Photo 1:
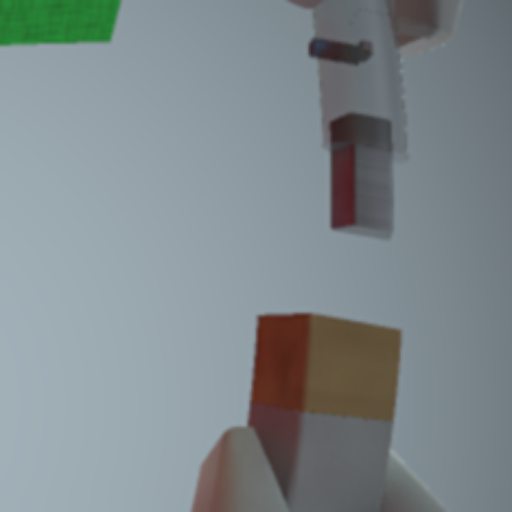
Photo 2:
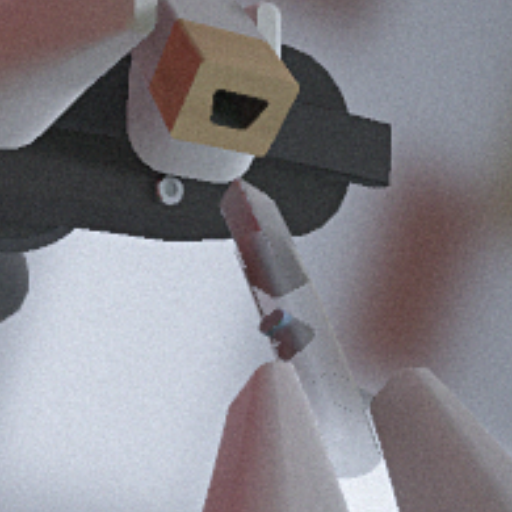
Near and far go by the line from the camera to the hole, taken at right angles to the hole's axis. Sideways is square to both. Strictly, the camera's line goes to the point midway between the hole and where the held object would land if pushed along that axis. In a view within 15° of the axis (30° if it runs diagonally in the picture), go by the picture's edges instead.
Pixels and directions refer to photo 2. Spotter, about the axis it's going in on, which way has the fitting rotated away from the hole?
Clockwise
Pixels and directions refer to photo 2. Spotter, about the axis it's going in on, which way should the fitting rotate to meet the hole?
Counterclockwise
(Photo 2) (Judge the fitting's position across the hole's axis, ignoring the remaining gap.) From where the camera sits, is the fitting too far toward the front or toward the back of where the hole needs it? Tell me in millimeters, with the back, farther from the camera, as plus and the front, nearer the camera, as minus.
+3.5 mm
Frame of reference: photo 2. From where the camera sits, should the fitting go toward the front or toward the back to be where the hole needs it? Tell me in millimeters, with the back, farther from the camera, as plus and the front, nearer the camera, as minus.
-3.5 mm
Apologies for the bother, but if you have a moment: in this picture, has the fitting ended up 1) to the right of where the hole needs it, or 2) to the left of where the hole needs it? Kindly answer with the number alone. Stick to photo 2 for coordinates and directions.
2
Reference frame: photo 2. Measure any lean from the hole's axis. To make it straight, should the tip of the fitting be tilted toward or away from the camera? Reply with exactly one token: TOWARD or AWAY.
AWAY
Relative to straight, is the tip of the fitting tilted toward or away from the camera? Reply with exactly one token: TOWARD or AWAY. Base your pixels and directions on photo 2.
TOWARD
